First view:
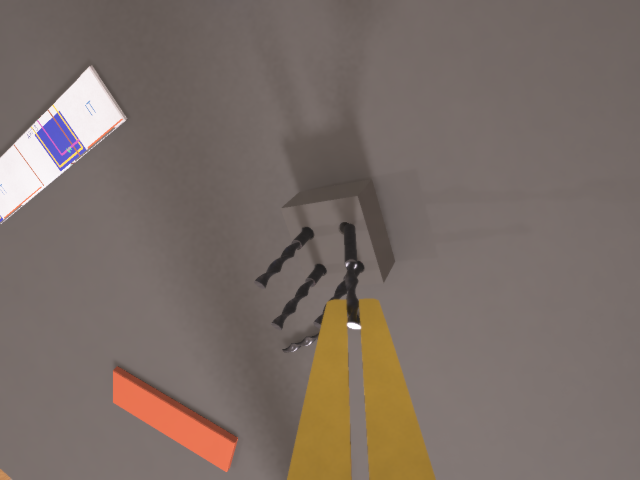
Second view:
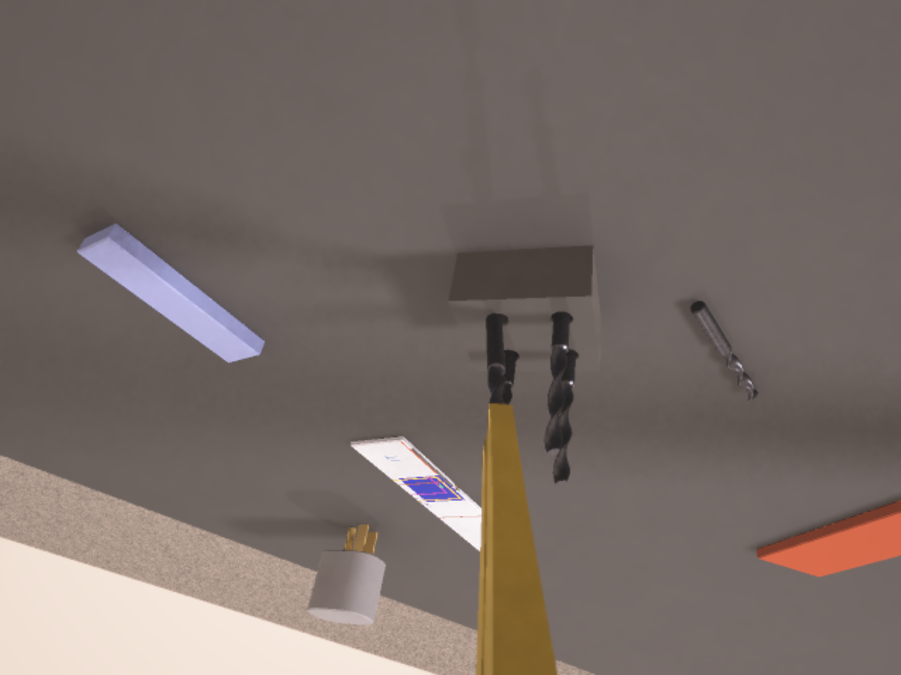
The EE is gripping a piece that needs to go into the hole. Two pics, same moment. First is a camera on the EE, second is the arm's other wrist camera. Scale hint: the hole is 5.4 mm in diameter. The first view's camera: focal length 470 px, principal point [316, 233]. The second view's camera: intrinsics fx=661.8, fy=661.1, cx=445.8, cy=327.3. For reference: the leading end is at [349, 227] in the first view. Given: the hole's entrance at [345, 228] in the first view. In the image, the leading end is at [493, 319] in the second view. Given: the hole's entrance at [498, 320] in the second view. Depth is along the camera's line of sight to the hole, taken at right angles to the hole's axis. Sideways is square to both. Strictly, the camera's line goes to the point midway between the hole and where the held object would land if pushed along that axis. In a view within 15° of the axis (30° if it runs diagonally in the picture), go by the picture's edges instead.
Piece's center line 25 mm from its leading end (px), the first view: [351, 266]
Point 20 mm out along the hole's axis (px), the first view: [326, 252]
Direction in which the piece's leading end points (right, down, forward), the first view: [0.03, -0.55, 0.84]
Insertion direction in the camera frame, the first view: [0.39, -0.44, 0.81]
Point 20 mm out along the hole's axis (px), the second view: [490, 380]
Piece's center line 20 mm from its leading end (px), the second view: [495, 361]
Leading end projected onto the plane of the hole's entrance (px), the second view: [494, 314]
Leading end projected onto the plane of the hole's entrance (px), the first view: [351, 226]

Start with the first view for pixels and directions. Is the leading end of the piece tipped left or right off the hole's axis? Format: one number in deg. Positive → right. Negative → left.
-20

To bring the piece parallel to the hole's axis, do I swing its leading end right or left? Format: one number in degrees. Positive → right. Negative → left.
20

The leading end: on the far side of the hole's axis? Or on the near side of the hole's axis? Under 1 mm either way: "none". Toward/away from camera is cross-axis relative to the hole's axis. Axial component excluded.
Near side

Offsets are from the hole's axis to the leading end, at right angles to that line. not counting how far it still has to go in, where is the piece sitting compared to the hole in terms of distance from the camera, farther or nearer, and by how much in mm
nearer, 3 mm
